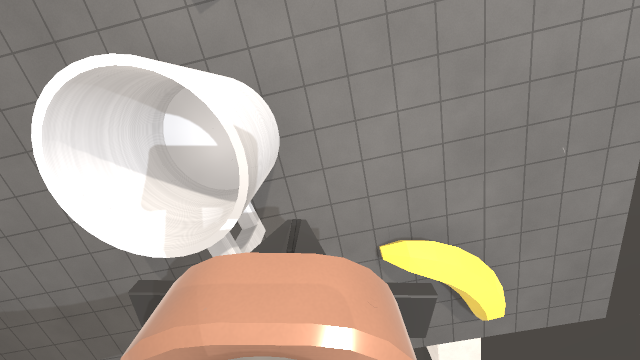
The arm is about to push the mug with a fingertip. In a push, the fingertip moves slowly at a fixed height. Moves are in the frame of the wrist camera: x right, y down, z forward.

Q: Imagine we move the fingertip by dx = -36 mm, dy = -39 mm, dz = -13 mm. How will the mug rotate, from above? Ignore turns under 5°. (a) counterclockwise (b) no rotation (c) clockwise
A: a

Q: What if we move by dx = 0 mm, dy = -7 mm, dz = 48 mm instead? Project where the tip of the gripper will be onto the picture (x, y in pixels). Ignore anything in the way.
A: [304, 206]

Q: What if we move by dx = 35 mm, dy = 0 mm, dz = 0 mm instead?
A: [365, 230]

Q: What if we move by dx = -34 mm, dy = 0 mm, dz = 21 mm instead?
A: [244, 223]

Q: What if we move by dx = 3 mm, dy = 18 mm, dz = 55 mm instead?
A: [308, 238]

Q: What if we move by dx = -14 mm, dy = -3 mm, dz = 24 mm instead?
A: [277, 217]

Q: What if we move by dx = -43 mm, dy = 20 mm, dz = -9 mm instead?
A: [206, 276]

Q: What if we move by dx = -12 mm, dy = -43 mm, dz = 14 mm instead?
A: [279, 150]

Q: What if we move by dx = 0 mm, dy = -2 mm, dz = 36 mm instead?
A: [302, 215]
